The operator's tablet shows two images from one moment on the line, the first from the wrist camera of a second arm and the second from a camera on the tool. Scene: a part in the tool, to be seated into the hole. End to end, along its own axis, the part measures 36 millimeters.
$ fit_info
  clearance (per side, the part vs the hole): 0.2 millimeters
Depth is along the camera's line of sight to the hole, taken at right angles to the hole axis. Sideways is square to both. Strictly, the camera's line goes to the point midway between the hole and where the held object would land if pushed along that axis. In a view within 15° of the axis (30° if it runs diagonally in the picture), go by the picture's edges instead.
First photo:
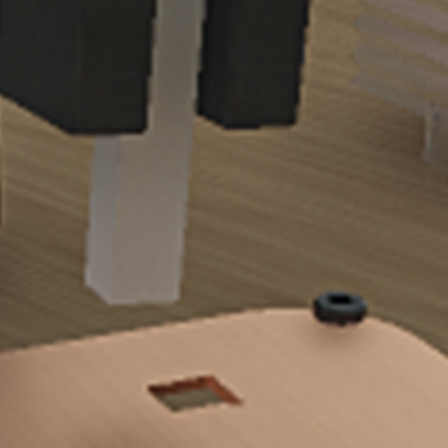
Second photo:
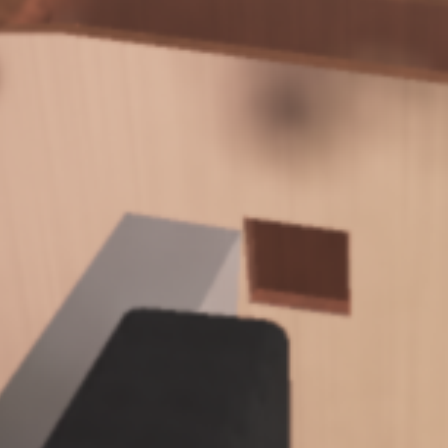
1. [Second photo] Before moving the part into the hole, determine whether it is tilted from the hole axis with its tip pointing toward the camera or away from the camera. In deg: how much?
Away, 5°

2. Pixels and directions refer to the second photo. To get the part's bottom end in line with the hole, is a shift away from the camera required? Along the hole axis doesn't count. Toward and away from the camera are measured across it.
Yes

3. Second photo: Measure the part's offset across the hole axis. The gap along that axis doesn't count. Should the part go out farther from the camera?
Yes

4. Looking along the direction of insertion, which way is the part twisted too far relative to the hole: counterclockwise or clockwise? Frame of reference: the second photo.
clockwise

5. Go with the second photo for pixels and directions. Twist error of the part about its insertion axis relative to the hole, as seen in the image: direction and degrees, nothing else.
clockwise 4°
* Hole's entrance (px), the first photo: [193, 394]
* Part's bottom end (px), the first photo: [131, 291]
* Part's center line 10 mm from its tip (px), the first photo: [137, 207]
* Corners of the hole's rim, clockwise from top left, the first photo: [143, 385], [209, 374], [244, 403], [176, 416]
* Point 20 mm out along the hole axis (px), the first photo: [202, 233]
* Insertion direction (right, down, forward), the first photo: [-0.01, 0.85, 0.53]
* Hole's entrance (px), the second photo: [297, 267]
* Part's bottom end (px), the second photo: [182, 269]
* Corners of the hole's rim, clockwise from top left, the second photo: [244, 218], [348, 232], [349, 316], [249, 301]
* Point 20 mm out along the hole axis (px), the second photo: [205, 444]
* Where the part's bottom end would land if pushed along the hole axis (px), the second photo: [236, 186]
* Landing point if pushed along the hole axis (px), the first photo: [128, 376]
